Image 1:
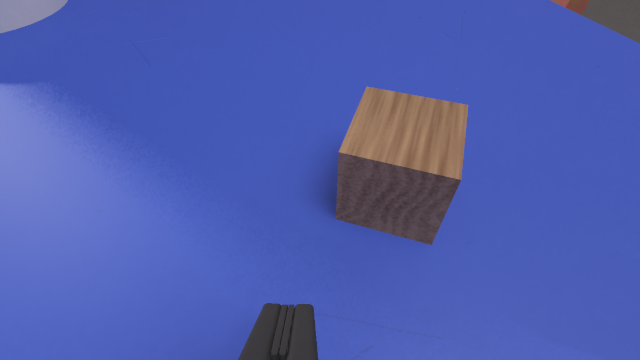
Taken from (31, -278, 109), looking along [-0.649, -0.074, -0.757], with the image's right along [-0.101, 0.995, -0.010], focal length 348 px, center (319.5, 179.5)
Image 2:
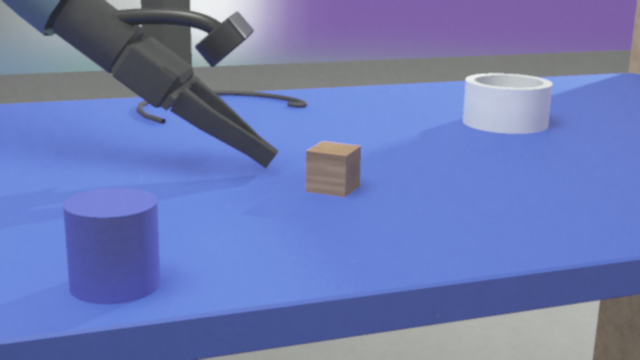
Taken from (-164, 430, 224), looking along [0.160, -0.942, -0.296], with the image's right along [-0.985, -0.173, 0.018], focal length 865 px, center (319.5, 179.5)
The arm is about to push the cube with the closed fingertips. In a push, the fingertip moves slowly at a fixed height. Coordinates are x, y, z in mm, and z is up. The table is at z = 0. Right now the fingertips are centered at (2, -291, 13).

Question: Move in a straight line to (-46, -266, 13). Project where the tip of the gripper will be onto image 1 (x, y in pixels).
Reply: (379, 197)

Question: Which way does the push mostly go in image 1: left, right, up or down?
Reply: up

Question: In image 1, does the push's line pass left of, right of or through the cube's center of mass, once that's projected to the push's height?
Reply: Through it

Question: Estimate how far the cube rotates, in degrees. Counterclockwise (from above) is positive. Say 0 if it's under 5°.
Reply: 0
